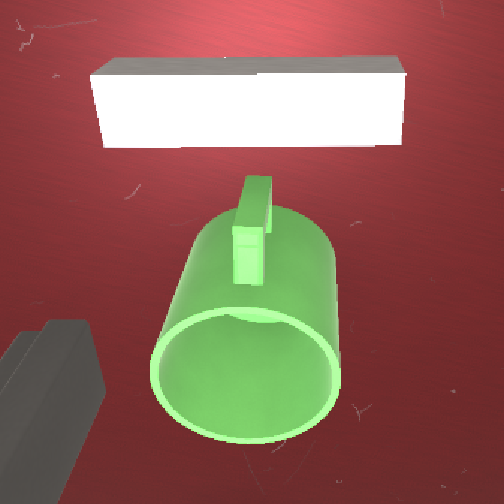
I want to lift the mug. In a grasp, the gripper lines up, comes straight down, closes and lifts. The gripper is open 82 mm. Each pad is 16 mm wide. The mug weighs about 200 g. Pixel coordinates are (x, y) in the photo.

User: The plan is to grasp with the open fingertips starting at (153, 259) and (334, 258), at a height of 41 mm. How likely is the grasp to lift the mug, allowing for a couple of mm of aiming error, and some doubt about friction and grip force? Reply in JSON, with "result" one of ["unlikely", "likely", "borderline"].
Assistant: {"result": "likely"}
